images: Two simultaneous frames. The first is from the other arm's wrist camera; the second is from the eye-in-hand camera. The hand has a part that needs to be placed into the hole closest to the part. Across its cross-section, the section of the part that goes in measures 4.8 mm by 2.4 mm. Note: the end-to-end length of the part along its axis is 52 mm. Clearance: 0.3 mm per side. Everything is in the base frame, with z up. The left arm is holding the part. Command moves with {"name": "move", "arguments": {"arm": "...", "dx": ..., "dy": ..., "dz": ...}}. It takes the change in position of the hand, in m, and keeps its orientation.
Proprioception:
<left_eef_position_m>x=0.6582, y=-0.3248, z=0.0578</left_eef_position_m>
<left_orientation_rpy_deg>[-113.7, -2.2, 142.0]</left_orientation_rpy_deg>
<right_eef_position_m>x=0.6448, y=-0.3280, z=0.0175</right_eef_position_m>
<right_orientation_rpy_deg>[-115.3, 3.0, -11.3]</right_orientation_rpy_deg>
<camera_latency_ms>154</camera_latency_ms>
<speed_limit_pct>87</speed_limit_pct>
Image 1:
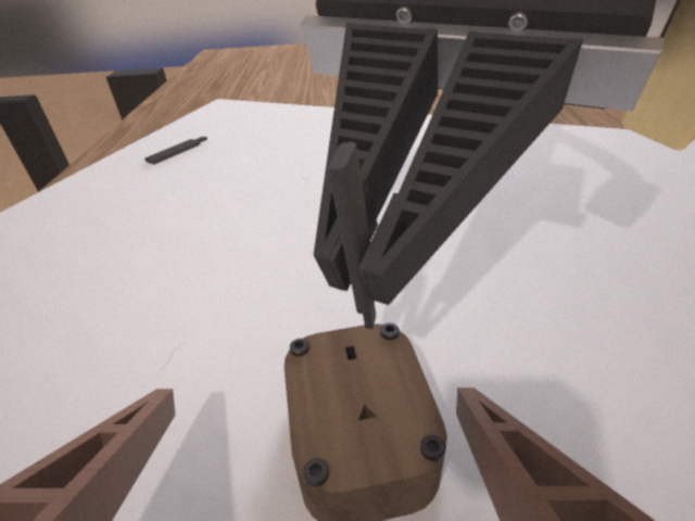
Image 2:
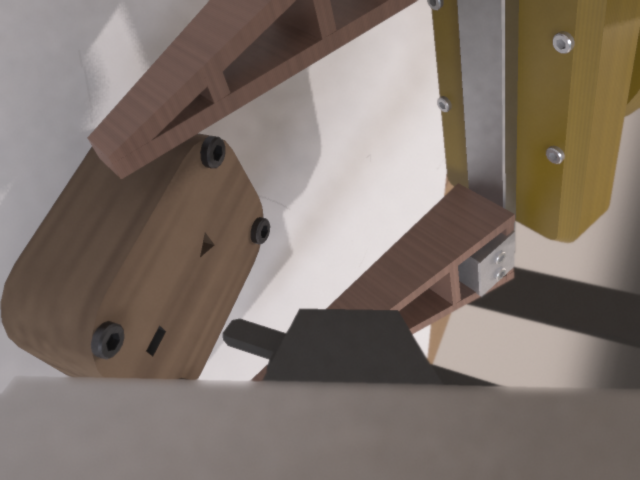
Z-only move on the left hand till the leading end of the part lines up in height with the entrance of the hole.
{"name": "move", "arguments": {"arm": "left", "dx": 0.0000, "dy": 0.0000, "dz": -0.0160}}

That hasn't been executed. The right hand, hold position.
{"name": "move", "arguments": {"arm": "right", "dx": 0.0000, "dy": 0.0000, "dz": 0.0000}}
